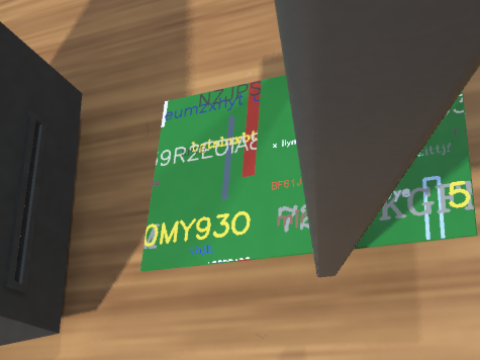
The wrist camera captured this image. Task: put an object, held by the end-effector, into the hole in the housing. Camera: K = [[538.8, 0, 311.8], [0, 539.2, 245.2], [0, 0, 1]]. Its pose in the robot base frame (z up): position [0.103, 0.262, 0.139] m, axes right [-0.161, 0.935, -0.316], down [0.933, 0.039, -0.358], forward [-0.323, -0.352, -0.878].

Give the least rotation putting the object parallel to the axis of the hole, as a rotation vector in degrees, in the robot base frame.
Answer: [-1, 0, 7]
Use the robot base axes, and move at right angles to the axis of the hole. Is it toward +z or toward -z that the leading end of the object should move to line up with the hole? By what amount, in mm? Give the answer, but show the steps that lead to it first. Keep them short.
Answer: Move toward the bottom of the picture ≈ -5.6 mm, along [0.77, 0.21, -0.61]
Move away from the viewer ≈ 0.8 mm, along [-0.58, -0.16, -0.80]
z: -5.6 × -0.61 + 0.8 × -0.8 = 2.8 mm
Answer: 2.8 mm +z
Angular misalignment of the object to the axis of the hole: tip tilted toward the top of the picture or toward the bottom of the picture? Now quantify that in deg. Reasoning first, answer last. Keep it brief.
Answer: Tip at (153, 181)
50 mm back along its center line: (320, 153)
If it were straight, that would be at (320, 134)
The difference has a component of 17.4 px toward the bottom of the picture
At about 3.94 px/mm, that's 17.4 / 3.94 = 4.4 mm
Its rear end leans asin(4.4 / 50) = 5° that way, so its tip points toward the top of the picture
Answer: 5 deg up
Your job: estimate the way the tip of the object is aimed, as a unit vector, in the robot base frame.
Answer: [0.15, -0.99, -0.02]
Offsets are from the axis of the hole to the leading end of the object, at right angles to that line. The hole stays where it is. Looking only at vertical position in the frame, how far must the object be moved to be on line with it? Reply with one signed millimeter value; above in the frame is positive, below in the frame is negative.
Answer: +5.6 mm
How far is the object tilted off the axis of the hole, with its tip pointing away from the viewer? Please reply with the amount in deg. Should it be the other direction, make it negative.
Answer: +5
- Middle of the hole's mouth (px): (29, 196)
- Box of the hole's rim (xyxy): [16, 123, 40, 279]
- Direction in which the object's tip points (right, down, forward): [-0.94, 0.11, 0.32]
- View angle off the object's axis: 56 deg
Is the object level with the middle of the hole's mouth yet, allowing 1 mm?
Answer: No
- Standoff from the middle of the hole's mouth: 41.7 mm
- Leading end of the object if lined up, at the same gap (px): (148, 162)
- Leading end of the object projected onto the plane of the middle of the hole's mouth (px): (34, 214)
